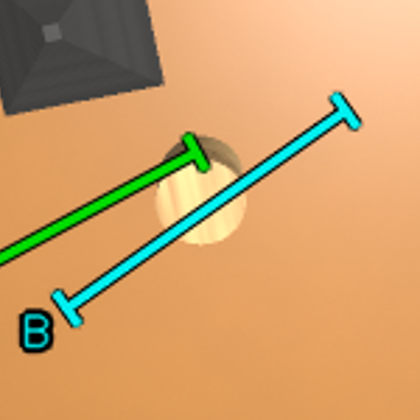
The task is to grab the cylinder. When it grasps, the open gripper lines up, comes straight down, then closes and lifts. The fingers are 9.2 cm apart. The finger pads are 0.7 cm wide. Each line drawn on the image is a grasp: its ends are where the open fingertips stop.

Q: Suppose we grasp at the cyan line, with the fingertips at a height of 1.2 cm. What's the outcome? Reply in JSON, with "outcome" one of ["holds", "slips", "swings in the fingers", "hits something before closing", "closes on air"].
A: {"outcome": "holds"}
